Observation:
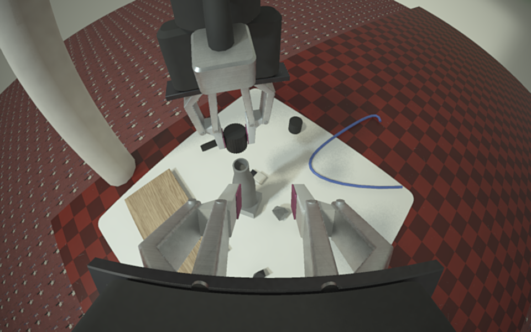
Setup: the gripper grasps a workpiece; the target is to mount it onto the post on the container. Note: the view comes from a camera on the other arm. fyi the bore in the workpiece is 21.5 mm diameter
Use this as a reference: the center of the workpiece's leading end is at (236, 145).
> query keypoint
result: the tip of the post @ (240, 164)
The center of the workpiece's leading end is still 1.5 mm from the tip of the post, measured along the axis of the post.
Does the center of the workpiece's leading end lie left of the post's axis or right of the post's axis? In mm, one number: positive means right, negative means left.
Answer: -0.8
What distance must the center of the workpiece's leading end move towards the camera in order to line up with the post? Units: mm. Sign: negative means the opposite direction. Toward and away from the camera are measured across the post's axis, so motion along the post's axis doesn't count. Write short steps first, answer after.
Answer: Lower end at (236, 145), post at (240, 164)
Gap along the axis ≈ 1.5 mm
Pushed straight on, it lands at (236, 146)
Its miss has a component of 19.2 px farther from the camera
Scale that way ≈ 0.69 px/mm
Offset = 19.2 / 0.69 = 27.8 mm
Answer: 27.8
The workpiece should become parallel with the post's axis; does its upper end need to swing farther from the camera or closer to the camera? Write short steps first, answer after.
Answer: If it were straight, the workpiece would be seen about 35° from end-on
It's seen about 41° from end-on
Its upper end leans 41 - 35 = 6° farther from the camera, so its lower end points closer to the camera
Answer: closer
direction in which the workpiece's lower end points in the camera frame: [0.00, 0.58, 0.81]
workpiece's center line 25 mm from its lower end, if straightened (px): (234, 133)
